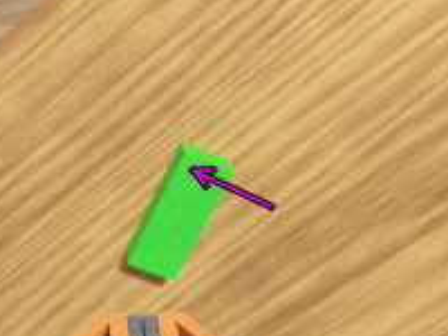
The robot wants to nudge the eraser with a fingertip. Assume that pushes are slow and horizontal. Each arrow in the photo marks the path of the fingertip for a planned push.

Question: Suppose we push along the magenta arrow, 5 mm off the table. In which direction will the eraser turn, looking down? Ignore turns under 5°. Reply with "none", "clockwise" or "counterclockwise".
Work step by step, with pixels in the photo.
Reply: The push goes from (271, 206) to (193, 170).
In the photo, it goes mostly left.
The center of mass is at (177, 212).
The push's line passes above the center of mass.
Pushing left, above the center of mass, turns it counterclockwise.
Answer: counterclockwise
